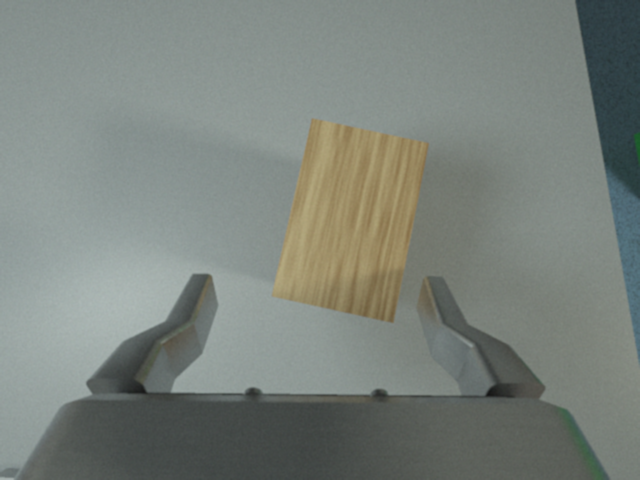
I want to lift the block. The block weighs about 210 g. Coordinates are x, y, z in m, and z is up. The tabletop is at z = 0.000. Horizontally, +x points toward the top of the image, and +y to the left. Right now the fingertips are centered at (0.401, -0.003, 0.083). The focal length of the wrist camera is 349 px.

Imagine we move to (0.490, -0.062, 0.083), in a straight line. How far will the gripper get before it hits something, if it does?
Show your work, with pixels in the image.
Path of the gripper's tip: (317, 292) to (450, 91)
Height above the table: 0.083 m to 0.083 m
After 0.060 m, a finger hits the block at (293, 200).
Answer: About 0.060 m

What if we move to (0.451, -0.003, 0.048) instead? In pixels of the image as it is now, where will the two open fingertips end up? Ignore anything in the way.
(236, 193) and (398, 195)

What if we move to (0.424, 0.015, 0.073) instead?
(183, 239) and (373, 242)

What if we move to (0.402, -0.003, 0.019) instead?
(246, 283) and (389, 285)

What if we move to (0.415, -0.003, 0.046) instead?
(236, 261) and (398, 263)

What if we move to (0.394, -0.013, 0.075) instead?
(243, 306) and (437, 308)

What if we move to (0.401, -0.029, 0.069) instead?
(281, 290) and (468, 292)

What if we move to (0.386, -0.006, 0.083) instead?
(223, 329) and (428, 331)

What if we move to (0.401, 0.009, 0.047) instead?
(213, 287) and (377, 288)
